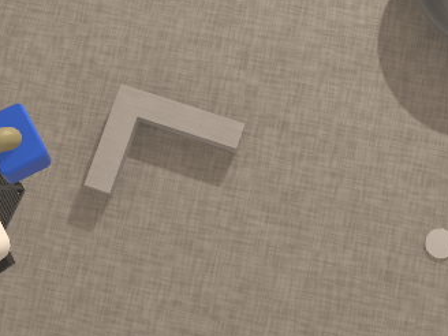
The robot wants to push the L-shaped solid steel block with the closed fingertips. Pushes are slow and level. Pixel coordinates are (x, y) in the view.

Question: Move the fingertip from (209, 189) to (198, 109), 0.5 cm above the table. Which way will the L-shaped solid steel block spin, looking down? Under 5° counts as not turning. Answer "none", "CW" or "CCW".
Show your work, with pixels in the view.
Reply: In the view, it goes mostly up.
The center of mass is at (153, 131).
The push's line passes right of the center of mass.
Pushing up, right of the center of mass, turns it counterclockwise.
Answer: CCW
